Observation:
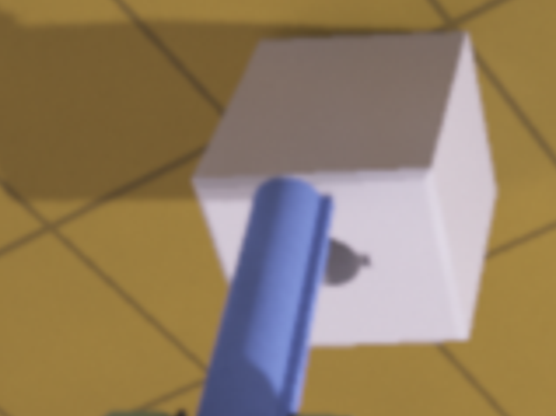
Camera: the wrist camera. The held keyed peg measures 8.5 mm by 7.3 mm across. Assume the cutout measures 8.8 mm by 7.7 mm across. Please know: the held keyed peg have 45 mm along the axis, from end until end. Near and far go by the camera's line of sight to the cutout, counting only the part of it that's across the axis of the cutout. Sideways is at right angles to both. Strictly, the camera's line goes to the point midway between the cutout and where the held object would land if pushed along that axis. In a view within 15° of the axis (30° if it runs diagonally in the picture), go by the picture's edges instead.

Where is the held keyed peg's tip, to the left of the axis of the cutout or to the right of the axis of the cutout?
left
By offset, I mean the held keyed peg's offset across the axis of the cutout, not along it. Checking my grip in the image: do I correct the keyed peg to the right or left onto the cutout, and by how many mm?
Right, 6.2 mm
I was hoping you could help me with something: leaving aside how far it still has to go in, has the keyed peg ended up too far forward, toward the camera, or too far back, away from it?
forward
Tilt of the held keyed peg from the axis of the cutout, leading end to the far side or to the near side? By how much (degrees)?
1° to the near side
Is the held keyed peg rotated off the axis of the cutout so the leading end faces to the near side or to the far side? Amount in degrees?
1° to the near side
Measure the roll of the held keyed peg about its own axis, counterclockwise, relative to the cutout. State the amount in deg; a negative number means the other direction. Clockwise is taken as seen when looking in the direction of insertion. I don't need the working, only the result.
-5
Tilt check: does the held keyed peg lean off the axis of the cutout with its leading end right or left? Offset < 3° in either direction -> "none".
left
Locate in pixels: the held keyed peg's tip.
(288,199)
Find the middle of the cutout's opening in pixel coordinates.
(327,262)
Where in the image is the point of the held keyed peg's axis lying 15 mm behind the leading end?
(265,300)
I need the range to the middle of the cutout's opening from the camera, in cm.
16.2 cm
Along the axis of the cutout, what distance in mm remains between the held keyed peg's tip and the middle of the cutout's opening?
4.1 mm
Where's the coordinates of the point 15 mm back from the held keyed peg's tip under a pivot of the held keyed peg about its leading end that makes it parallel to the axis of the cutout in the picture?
(252,294)
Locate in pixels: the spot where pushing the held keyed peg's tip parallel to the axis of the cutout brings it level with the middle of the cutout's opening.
(298,176)
